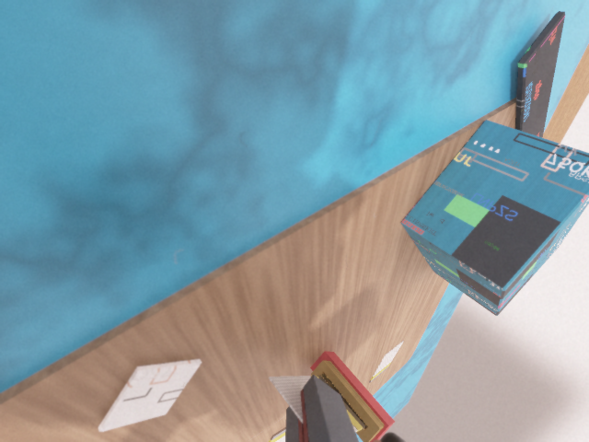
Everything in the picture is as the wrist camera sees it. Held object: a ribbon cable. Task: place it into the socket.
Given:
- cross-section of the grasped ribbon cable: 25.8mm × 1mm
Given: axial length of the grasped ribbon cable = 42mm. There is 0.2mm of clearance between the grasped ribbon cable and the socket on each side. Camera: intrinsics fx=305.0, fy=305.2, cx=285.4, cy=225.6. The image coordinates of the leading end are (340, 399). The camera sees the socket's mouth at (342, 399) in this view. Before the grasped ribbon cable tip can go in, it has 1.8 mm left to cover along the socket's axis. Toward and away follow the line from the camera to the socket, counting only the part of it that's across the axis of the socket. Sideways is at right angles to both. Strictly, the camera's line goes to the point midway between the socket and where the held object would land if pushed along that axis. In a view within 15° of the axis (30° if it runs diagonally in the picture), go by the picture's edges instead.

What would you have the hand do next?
Turn the ribbon cable 4° clockwise, as seen from its tail end. Then guide it straight in.
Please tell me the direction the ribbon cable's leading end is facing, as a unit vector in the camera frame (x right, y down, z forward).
[0.49, 0.37, 0.79]
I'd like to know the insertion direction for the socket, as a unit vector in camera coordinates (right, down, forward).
[0.48, 0.37, 0.79]
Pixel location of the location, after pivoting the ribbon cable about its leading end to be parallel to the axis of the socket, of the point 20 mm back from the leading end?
(322, 404)
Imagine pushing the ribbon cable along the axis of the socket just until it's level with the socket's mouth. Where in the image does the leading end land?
(342, 399)
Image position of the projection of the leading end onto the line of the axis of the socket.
(341, 399)
